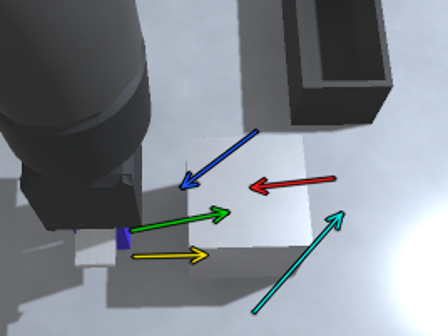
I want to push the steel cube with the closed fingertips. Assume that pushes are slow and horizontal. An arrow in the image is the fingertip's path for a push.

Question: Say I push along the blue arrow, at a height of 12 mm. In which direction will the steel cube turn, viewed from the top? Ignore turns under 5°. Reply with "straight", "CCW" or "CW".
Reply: CCW

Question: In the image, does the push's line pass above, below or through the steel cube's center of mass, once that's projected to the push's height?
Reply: Above it

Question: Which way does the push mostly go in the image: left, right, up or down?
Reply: left

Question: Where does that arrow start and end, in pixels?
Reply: From (256, 131) to (182, 187)
